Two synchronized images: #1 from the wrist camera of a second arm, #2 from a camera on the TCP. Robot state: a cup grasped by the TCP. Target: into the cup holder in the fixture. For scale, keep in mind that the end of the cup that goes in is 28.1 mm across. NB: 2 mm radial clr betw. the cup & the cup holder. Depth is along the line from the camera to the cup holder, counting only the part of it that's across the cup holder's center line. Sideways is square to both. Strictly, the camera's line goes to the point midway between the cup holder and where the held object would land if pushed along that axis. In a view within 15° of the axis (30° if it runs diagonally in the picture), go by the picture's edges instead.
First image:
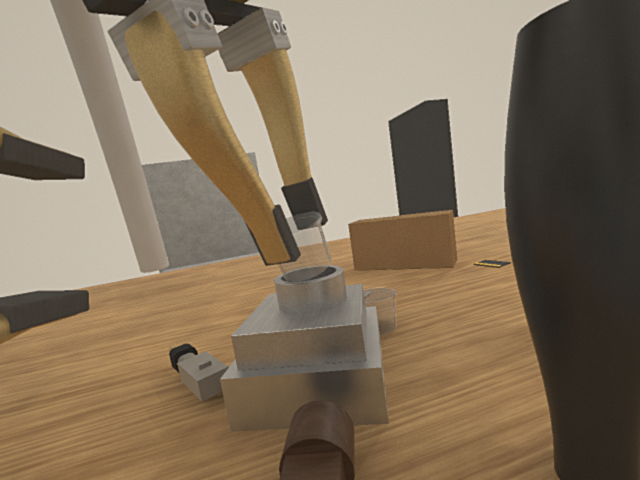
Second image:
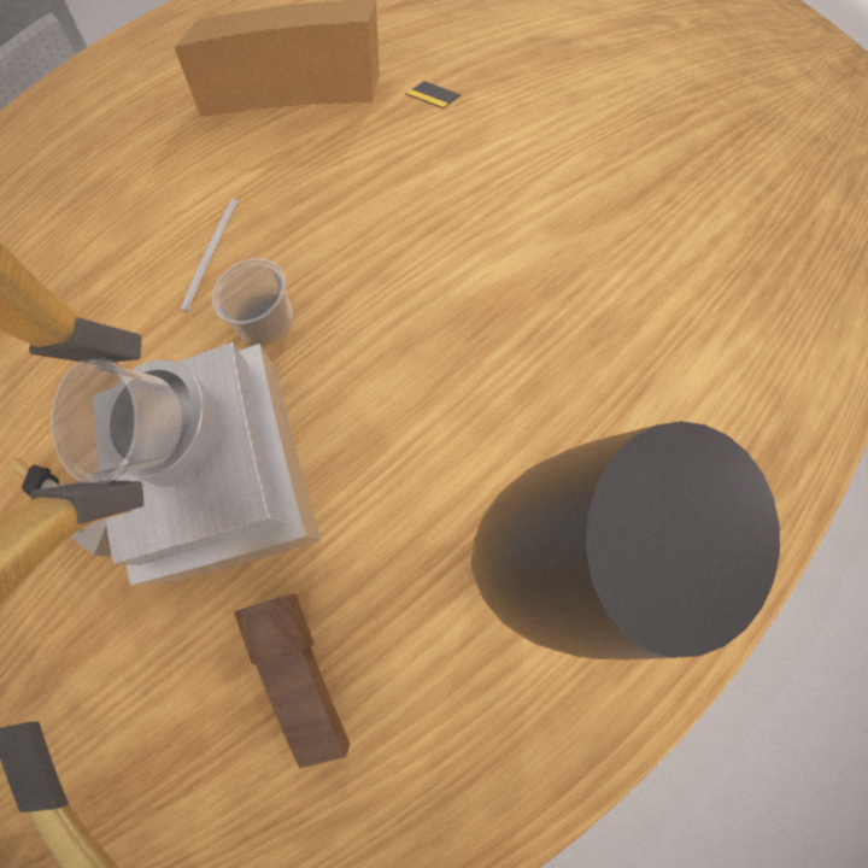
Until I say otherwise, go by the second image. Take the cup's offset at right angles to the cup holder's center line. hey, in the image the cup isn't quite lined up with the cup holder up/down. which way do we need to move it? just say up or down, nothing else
up
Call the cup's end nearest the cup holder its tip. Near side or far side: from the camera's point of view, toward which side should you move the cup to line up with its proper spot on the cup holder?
Far side
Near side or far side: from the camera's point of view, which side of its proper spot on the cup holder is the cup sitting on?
Near side
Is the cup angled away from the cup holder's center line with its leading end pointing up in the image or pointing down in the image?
up
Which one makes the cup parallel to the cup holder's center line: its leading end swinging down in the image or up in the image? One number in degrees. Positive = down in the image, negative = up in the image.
17
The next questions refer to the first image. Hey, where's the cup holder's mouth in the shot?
(308, 273)
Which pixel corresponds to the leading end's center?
(307, 267)
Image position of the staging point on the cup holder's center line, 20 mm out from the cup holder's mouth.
(303, 239)
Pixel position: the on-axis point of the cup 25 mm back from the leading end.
(291, 227)
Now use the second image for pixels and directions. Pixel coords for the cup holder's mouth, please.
(148, 416)
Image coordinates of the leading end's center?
(145, 421)
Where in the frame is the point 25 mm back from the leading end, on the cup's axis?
(92, 421)
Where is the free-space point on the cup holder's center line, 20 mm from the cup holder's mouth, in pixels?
(115, 394)
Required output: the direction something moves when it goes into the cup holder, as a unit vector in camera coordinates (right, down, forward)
[-0.04, 0.27, 0.96]
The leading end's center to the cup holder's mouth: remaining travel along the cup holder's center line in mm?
4 mm
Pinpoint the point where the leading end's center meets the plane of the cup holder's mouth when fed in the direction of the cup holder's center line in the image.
(152, 425)
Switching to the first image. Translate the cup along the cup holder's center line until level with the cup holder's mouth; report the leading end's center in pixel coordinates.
(309, 275)
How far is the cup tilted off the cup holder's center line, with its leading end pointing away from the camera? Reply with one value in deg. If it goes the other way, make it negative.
13
